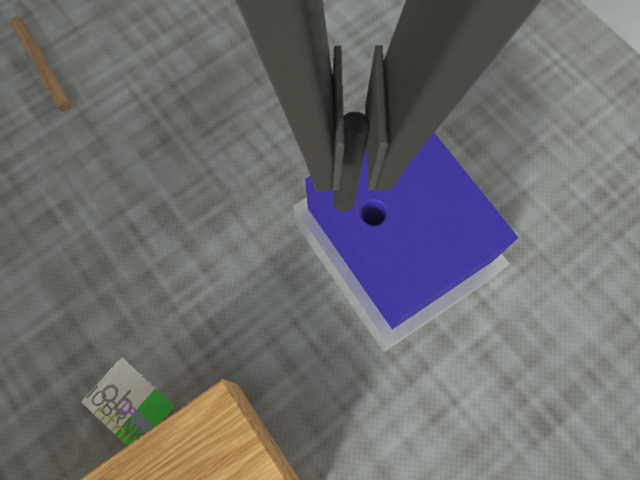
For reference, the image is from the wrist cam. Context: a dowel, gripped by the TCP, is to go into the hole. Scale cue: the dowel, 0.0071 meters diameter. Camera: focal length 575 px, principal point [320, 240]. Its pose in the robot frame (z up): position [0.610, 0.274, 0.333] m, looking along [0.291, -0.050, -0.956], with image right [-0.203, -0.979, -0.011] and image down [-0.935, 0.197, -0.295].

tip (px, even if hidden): [343, 201]
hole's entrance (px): [373, 212]
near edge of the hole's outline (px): [372, 224]
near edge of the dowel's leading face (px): [342, 209]
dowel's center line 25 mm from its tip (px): [347, 172]
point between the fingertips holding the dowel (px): [352, 147]
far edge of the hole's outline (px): [375, 201]
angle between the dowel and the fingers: 0 degrees
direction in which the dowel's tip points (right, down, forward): [-0.01, 0.26, 0.97]
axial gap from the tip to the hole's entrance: 26.0 mm
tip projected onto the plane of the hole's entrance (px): [341, 227]
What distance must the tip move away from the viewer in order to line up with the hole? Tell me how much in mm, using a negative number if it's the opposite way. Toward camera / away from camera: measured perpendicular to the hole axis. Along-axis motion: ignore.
7.5
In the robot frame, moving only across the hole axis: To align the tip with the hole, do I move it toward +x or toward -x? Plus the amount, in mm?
3.1 mm +x
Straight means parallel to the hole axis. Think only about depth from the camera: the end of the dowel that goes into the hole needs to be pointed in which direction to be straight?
Toward the camera
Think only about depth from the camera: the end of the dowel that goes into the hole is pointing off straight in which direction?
Away from the camera
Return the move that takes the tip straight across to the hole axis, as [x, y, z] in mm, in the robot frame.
[3.1, -12.7, 0.0]
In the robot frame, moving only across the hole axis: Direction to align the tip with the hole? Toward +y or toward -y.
-y
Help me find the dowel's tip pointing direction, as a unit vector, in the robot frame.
[0.04, 0.01, -1.00]
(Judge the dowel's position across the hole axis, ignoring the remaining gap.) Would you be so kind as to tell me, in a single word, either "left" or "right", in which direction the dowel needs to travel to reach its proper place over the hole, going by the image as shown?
right
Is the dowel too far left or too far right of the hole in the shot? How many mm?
Left, 10.7 mm
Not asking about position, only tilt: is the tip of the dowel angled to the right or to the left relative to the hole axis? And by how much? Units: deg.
1 degree left
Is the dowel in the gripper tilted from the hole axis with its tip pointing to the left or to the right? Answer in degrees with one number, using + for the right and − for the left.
-1
